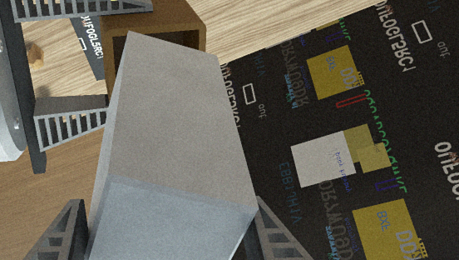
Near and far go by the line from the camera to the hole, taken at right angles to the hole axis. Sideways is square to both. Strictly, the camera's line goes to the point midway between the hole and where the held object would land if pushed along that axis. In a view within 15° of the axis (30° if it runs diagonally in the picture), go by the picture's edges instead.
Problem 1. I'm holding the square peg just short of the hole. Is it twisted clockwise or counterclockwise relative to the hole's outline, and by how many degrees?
Clockwise, 18 degrees.
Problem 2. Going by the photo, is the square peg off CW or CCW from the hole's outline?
It's off 18° CW.
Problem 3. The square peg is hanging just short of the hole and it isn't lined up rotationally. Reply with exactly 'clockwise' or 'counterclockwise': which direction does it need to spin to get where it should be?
counterclockwise
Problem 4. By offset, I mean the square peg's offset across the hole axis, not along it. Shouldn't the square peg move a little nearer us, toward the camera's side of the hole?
No
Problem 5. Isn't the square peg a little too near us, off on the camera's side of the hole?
Yes
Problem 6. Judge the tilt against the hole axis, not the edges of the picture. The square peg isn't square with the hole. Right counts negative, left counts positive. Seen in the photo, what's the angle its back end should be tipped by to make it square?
-9°
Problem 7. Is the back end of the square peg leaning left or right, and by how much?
Left, 9°
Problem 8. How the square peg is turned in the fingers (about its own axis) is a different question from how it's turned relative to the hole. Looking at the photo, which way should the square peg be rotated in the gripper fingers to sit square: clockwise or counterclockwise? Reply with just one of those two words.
counterclockwise
